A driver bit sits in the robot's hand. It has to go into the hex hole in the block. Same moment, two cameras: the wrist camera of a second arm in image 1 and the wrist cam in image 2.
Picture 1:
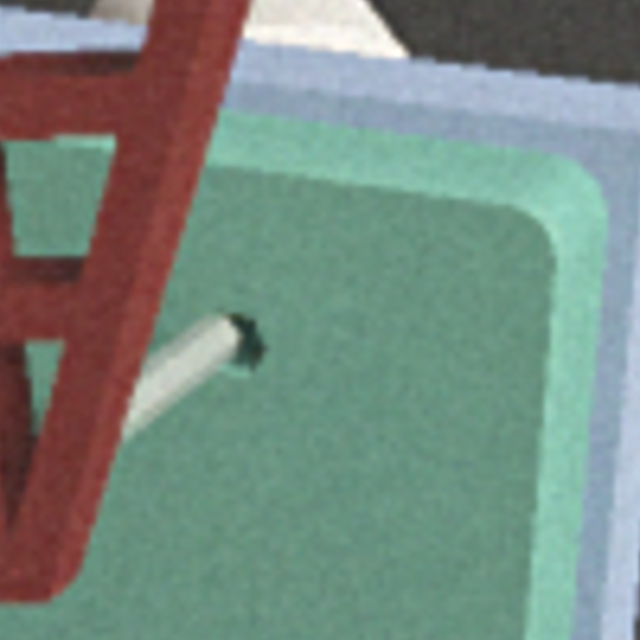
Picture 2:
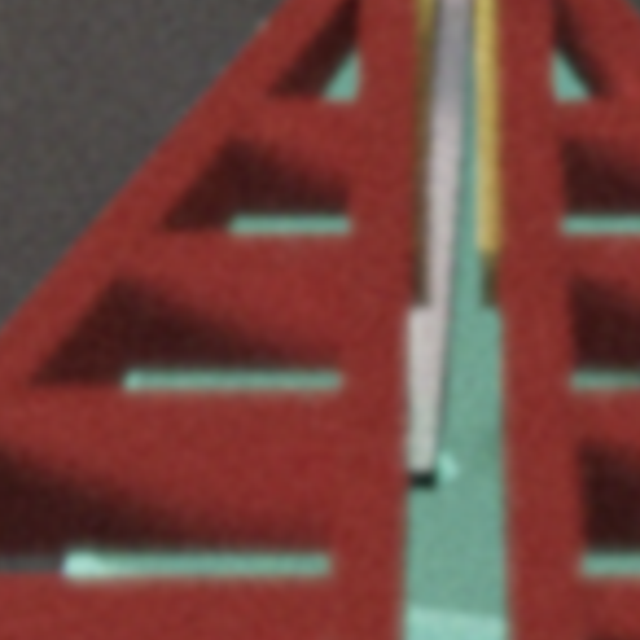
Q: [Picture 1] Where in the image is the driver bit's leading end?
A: (219, 337)
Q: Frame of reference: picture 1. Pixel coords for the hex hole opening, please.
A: (233, 344)
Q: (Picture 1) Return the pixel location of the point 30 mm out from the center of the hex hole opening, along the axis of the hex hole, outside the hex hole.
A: (49, 511)
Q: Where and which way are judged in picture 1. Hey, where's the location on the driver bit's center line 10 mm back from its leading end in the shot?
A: (152, 387)
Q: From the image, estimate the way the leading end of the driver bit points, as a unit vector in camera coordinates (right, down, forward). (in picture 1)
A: [0.48, -0.45, 0.75]
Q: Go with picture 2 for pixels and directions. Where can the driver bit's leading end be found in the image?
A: (419, 455)
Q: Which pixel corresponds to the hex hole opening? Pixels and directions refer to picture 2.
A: (422, 468)
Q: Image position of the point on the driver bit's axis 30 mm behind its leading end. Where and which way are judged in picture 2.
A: (447, 96)
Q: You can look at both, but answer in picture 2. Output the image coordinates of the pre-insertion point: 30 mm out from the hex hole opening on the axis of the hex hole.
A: (421, 112)
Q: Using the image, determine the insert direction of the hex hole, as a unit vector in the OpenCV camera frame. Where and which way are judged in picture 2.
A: [-0.01, 0.87, 0.49]
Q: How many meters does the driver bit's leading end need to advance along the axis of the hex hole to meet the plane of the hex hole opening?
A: 0.0025 m
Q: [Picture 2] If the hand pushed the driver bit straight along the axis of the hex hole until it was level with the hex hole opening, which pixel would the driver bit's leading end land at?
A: (419, 482)
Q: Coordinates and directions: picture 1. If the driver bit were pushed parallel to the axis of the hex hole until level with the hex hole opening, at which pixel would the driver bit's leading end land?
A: (233, 324)
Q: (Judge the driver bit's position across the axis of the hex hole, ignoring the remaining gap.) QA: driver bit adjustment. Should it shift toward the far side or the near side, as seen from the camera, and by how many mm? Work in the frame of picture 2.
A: Far side, 1.4 mm
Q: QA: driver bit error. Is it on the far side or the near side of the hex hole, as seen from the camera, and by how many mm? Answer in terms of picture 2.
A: Near side, 1.4 mm
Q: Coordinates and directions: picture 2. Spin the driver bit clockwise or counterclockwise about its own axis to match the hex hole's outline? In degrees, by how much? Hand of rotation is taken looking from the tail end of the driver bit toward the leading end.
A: Hard to tell from this view: somewhere between 19° clockwise and 11° counterclockwise. A closer look or another angle would help.
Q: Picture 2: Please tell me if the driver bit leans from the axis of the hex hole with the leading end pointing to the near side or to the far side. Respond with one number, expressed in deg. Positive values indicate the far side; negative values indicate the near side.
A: 1
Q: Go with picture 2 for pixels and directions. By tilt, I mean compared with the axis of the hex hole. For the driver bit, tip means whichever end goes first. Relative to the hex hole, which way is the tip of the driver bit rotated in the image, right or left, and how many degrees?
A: Left, 3 degrees
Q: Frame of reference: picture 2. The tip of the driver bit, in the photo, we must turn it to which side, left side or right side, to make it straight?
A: right
